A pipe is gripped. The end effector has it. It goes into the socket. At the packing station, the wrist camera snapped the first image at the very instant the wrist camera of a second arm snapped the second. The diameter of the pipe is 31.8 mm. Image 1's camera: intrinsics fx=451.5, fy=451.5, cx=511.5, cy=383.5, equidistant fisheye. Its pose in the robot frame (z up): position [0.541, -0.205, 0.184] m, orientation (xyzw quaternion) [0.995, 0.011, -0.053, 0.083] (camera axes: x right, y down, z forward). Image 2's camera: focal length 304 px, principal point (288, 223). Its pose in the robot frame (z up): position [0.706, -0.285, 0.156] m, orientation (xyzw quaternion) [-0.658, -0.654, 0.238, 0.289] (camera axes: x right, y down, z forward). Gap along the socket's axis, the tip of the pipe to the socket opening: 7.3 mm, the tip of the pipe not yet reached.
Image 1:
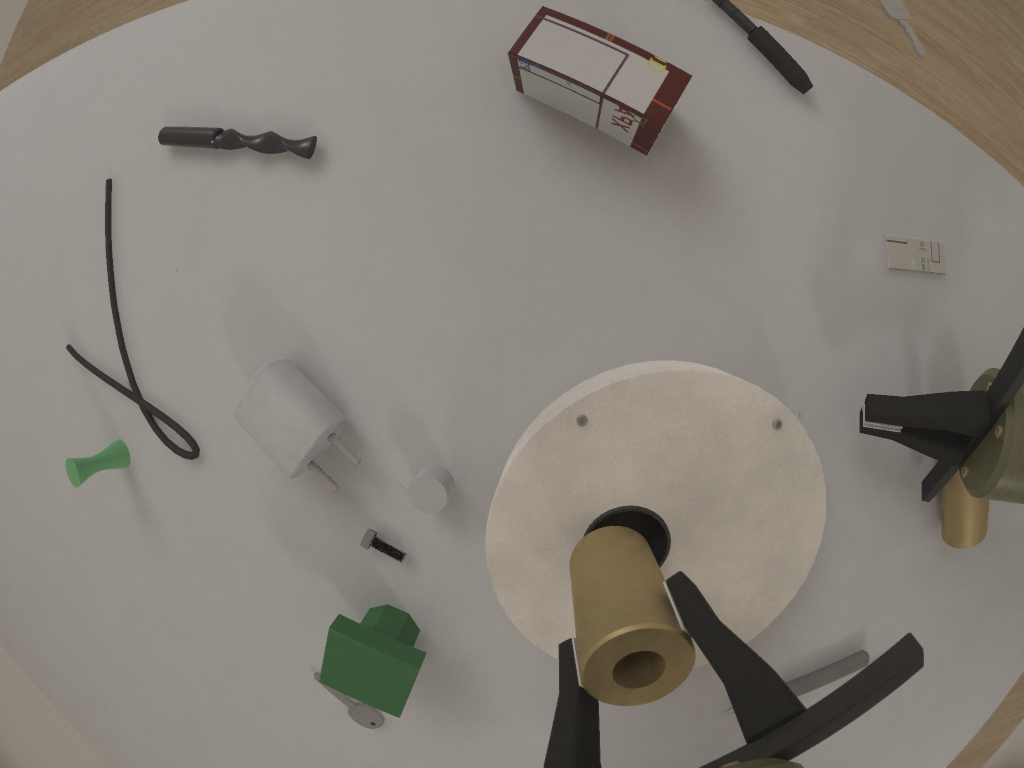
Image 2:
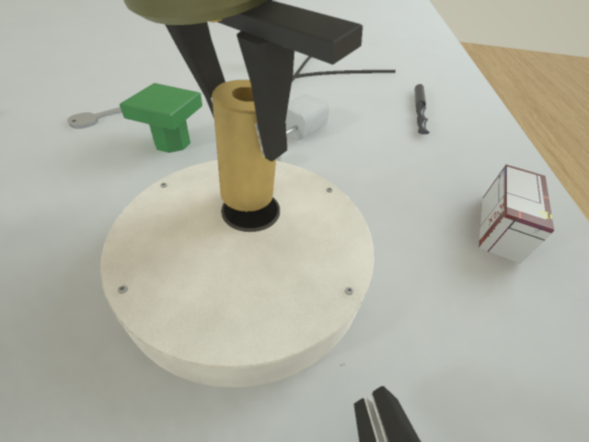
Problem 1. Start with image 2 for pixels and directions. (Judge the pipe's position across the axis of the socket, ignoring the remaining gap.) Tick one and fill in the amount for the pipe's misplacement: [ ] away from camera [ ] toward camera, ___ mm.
Away from camera, 7.0 mm
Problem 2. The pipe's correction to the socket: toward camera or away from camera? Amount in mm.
Toward camera, 7.0 mm.
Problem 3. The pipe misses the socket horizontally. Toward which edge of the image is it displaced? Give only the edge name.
left
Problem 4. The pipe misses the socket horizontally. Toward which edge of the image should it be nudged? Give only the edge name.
right
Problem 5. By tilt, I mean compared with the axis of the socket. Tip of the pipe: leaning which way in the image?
Left
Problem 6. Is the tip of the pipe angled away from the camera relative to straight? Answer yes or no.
yes
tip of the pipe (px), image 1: (610, 562)
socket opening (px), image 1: (626, 547)
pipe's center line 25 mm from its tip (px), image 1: (620, 598)
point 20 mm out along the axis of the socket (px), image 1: (633, 575)
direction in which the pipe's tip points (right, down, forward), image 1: [0.07, -0.12, 0.99]
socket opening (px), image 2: (251, 208)
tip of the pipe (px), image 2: (247, 192)
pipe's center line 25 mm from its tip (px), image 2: (247, 158)
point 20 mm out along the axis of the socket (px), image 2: (250, 182)
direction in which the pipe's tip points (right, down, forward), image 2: [-0.11, 0.66, 0.74]
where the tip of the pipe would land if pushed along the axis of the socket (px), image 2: (247, 201)
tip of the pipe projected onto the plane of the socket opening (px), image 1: (609, 553)
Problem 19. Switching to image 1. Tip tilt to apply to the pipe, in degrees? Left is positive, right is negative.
-2.9°
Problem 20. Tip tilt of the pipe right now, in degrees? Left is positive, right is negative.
+2.9°
